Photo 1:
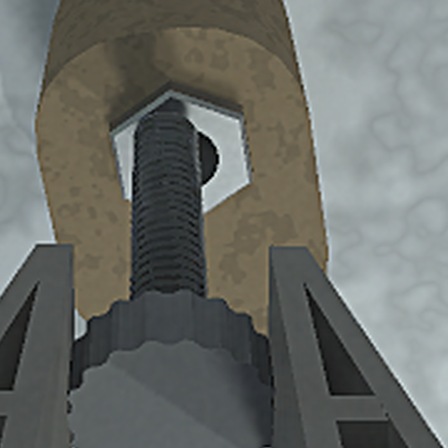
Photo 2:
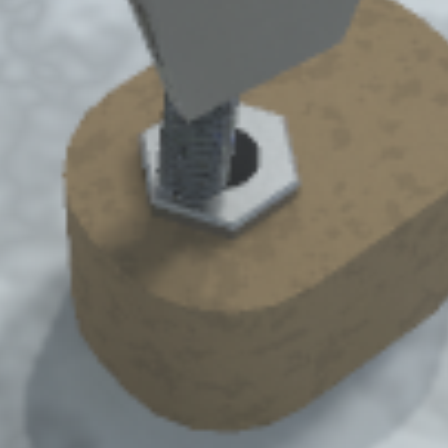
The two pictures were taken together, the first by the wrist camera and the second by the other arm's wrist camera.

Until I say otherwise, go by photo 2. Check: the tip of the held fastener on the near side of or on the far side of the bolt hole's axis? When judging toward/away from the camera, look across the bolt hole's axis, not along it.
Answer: Near side
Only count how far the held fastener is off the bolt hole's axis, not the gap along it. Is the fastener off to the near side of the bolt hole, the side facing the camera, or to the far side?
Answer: near
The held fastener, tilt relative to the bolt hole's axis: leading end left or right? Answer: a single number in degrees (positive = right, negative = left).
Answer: -4.7
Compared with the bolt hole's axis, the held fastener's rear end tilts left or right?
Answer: Right
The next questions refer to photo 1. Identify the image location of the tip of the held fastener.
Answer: [165, 136]
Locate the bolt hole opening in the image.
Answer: [181, 159]
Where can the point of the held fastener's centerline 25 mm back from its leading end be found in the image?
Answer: [170, 378]
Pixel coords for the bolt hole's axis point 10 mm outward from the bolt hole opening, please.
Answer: [184, 232]
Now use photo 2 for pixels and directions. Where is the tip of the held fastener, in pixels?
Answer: [192, 175]
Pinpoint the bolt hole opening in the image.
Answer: [219, 156]
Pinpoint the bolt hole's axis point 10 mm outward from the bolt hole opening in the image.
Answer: [220, 82]
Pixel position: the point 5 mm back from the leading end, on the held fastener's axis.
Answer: [197, 135]
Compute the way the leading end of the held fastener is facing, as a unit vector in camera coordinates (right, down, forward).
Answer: [-0.07, 0.67, 0.74]
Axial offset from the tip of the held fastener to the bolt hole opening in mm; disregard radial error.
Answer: 2 mm
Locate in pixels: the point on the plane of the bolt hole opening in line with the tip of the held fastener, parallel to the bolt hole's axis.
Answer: [192, 186]
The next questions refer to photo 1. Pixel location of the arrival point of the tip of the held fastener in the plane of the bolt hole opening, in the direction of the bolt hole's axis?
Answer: [165, 126]
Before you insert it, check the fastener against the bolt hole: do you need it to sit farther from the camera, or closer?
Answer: Farther
